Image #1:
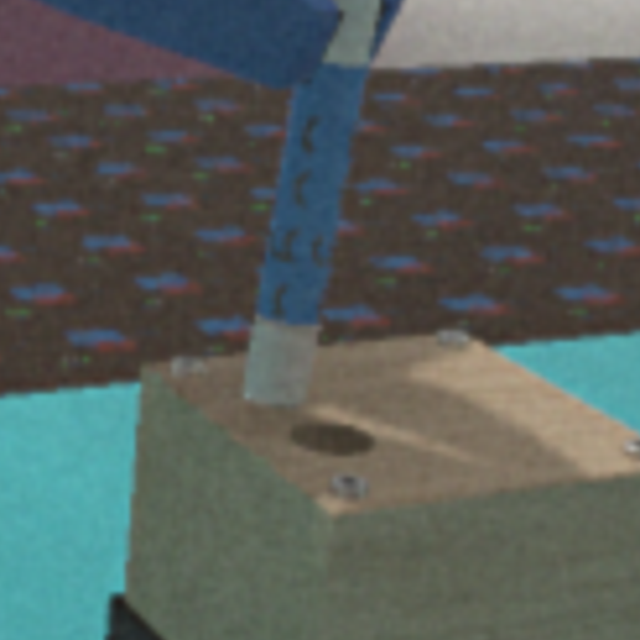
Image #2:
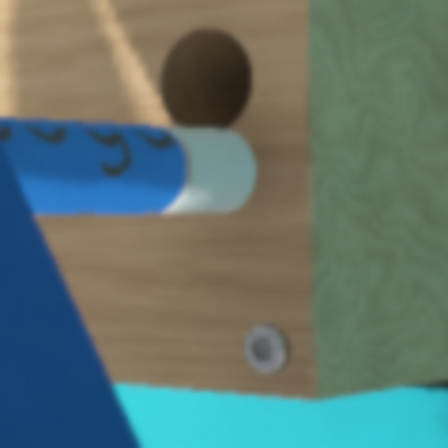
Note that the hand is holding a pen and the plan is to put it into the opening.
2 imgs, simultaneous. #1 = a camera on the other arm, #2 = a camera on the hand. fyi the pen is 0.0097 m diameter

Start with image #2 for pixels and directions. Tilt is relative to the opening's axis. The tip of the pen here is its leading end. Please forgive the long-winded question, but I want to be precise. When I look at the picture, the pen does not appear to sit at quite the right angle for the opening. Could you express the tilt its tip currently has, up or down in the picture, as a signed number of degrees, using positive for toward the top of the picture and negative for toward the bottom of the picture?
+2.3°
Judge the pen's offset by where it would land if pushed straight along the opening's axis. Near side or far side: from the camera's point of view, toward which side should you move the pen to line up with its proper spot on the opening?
Far side
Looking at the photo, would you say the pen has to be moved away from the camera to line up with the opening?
Yes
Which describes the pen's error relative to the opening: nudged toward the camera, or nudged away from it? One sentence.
It's nudged toward the camera.
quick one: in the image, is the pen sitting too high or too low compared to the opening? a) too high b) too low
b
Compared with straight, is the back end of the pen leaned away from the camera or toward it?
Away from the camera
